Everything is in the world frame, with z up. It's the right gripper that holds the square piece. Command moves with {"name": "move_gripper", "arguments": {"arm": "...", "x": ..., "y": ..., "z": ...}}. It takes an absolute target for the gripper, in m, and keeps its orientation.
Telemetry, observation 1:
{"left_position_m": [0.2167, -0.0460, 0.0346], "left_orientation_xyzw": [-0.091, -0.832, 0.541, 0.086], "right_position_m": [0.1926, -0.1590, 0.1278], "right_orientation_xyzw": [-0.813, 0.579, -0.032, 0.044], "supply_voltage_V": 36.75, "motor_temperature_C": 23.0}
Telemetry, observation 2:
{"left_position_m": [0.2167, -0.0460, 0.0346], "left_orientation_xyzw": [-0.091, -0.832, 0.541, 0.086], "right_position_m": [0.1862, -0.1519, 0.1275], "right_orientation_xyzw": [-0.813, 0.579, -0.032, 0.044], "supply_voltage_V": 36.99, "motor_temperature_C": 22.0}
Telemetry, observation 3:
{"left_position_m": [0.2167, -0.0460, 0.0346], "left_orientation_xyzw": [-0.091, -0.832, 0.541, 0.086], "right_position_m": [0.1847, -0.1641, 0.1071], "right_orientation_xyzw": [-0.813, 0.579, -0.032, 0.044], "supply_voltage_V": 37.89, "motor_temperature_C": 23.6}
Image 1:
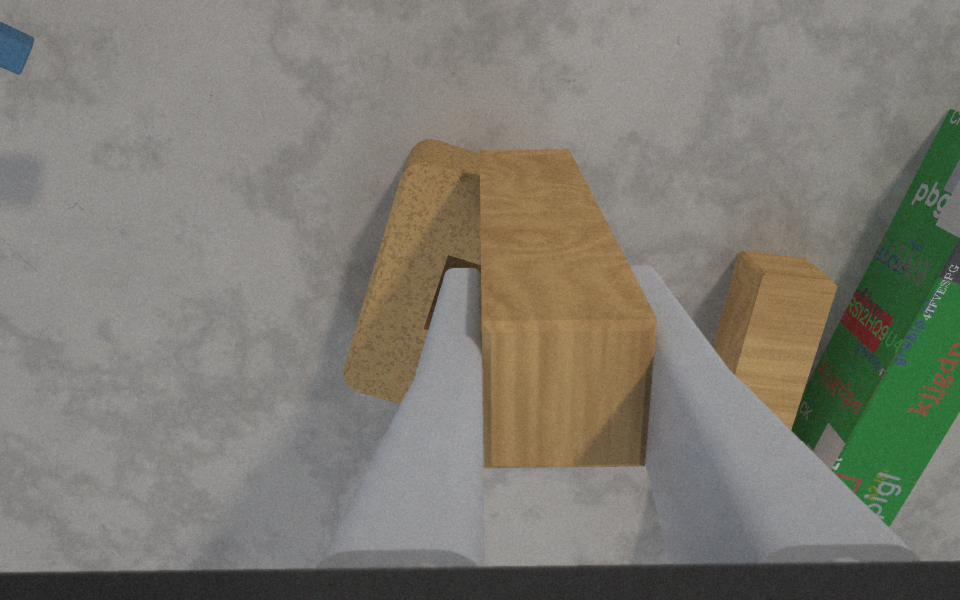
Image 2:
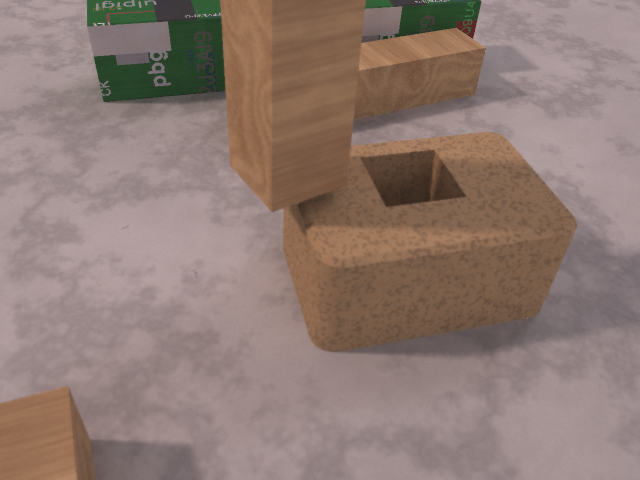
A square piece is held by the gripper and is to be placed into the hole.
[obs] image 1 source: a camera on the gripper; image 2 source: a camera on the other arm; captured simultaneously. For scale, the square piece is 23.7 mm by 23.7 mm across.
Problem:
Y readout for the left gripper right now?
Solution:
-0.0460 m
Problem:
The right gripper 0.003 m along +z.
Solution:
{"name": "move_gripper", "arguments": {"arm": "right", "x": 0.1847, "y": -0.1641, "z": 0.1101}}
